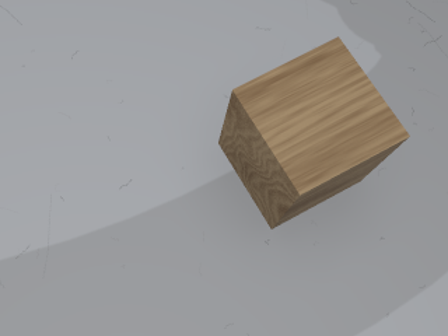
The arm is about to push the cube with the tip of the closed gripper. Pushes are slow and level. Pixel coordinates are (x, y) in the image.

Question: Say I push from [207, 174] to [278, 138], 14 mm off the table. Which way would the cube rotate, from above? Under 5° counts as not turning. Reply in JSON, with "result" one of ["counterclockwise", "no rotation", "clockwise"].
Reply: {"result": "clockwise"}
